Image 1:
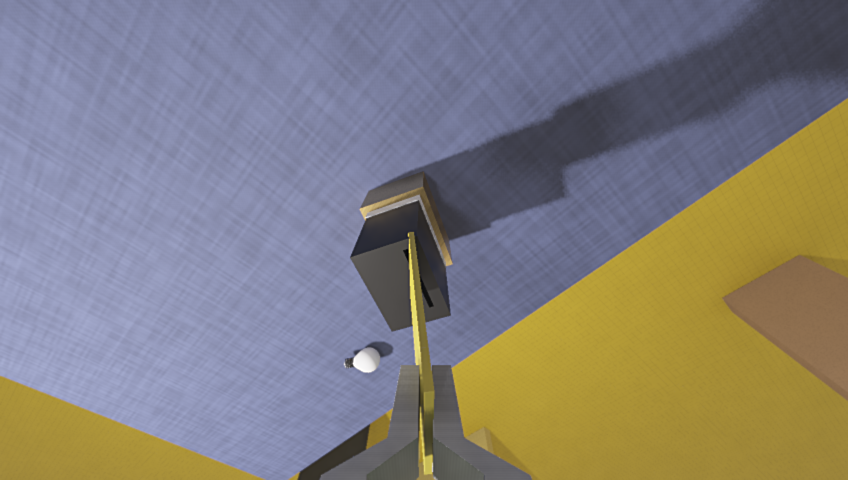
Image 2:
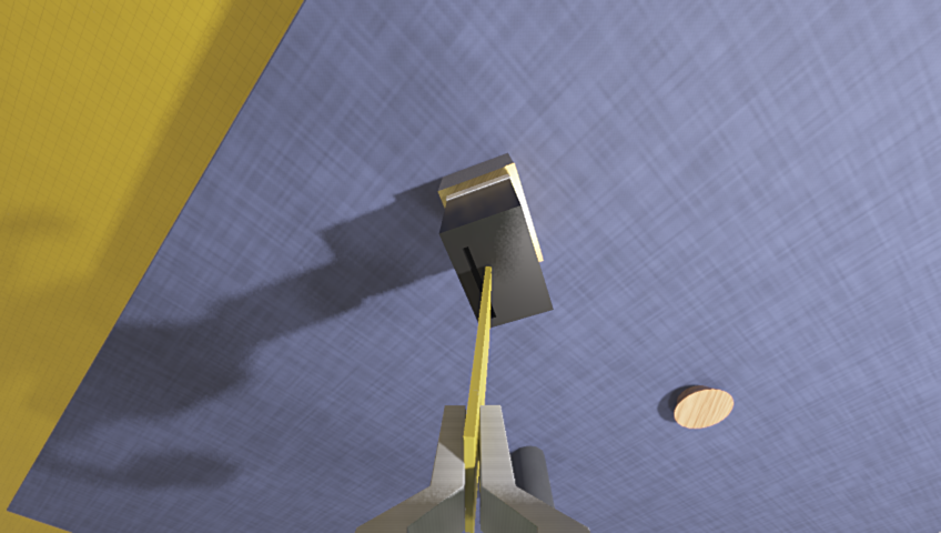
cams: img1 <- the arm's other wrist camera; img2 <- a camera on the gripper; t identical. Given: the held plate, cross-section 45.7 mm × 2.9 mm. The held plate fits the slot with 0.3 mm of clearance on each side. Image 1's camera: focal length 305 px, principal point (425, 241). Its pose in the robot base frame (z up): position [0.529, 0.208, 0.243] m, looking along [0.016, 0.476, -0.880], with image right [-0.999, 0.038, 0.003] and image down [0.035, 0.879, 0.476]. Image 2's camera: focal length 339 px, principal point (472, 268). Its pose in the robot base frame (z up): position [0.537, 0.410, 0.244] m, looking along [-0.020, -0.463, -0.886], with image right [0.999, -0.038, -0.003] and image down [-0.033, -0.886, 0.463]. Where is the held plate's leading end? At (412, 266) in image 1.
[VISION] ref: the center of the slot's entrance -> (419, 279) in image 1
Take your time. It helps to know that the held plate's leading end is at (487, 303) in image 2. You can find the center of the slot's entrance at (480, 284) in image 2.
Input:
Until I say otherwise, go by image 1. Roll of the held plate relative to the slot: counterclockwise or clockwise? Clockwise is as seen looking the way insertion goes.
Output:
Clockwise

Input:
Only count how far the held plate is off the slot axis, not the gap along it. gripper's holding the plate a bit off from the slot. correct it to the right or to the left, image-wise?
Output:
to the right

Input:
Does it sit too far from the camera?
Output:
No.

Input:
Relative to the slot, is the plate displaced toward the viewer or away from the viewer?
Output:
Toward the viewer

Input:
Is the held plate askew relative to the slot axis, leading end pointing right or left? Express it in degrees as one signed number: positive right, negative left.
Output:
-5.3

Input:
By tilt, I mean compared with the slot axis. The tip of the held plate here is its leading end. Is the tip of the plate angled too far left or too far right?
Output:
Too far left
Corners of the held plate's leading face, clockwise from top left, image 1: (408, 232), (413, 231), (415, 296), (410, 296)
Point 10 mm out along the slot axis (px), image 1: (419, 289)
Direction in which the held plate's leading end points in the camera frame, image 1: [-0.09, -0.48, 0.87]
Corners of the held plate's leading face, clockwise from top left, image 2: (485, 266), (491, 266), (489, 337), (484, 337)
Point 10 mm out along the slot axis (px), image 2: (480, 294)
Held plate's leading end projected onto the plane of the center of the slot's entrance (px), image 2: (487, 302)
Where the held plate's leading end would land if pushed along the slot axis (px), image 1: (412, 264)
